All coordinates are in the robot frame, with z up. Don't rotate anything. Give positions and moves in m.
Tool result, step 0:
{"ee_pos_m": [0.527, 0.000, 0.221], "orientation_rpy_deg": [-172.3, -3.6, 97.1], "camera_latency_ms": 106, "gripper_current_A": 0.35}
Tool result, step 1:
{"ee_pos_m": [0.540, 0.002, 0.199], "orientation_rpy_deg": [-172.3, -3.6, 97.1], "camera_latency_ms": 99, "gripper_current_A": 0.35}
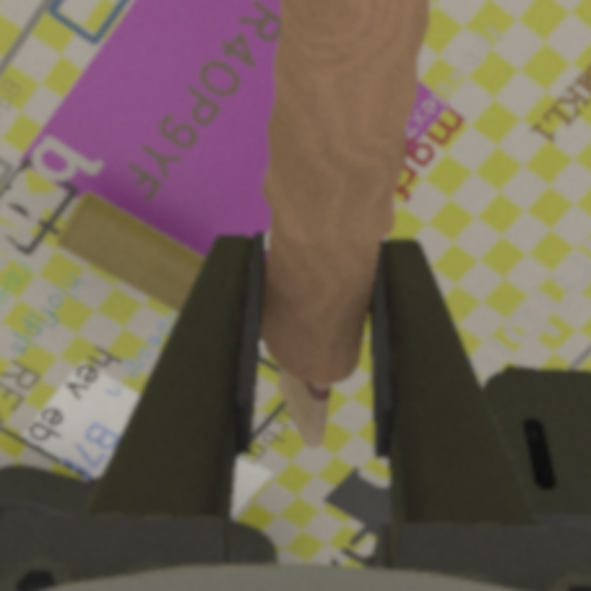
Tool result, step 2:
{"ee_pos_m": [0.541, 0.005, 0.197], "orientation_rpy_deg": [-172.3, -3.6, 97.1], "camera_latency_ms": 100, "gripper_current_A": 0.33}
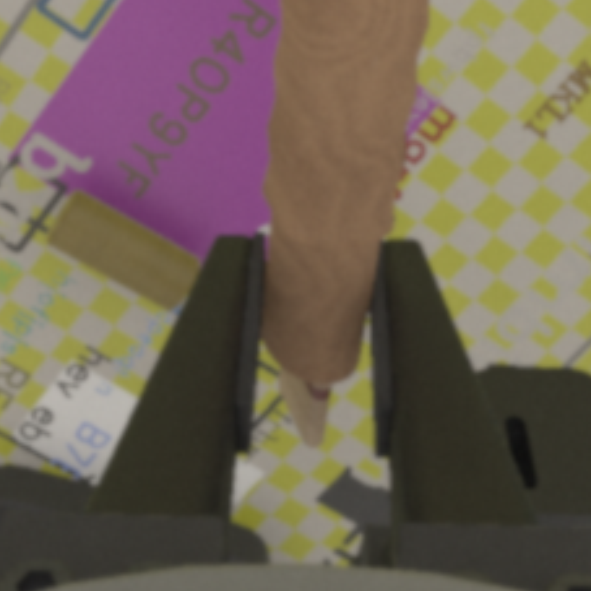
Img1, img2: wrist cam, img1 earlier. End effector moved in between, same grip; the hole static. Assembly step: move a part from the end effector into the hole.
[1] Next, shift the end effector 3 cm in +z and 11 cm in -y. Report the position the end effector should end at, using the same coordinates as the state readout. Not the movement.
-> [0.541, -0.105, 0.227]
